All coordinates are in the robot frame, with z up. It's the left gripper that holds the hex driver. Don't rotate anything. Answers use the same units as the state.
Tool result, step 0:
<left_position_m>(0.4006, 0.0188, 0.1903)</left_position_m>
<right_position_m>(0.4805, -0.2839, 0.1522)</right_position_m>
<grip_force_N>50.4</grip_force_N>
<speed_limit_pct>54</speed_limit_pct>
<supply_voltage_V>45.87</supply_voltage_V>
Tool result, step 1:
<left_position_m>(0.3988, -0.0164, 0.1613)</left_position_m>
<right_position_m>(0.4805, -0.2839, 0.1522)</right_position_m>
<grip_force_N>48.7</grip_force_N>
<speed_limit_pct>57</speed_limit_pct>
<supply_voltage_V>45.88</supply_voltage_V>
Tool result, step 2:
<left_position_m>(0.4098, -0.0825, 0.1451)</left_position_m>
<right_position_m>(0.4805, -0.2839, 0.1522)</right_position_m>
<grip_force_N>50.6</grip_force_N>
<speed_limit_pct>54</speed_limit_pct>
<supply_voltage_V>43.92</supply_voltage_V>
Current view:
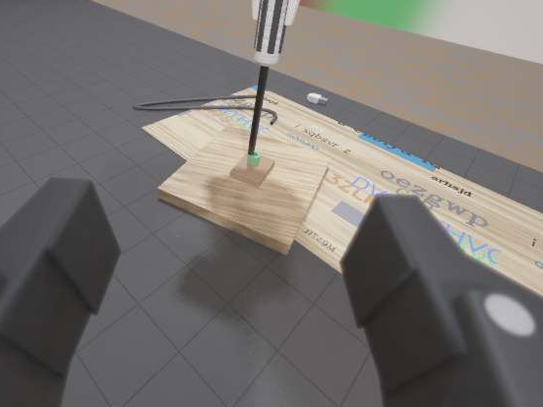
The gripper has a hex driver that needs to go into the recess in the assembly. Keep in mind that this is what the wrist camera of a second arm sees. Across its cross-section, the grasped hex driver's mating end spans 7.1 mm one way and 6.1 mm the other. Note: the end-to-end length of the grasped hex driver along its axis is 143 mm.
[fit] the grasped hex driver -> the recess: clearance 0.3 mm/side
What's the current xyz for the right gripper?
(0.4805, -0.2839, 0.1522)
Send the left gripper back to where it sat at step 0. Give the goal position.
(0.4006, 0.0188, 0.1903)
